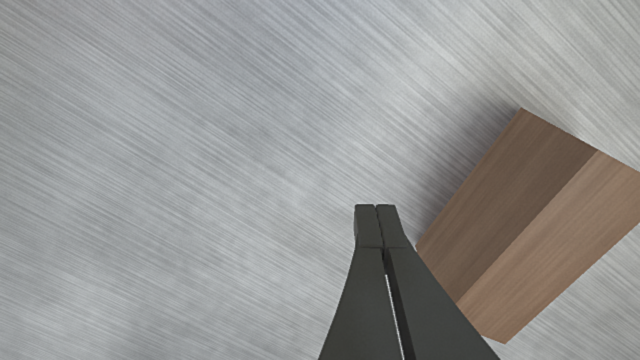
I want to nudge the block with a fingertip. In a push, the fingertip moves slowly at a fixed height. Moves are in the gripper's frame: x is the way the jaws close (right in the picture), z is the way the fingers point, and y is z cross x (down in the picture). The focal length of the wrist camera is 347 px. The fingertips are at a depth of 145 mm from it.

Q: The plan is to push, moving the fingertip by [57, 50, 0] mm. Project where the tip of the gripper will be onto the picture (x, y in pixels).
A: [486, 306]

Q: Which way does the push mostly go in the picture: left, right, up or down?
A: right

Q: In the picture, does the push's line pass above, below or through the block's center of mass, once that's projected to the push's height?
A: Below it

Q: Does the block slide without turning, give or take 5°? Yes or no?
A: No

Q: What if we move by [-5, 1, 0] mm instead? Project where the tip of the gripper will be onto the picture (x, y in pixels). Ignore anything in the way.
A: [362, 219]
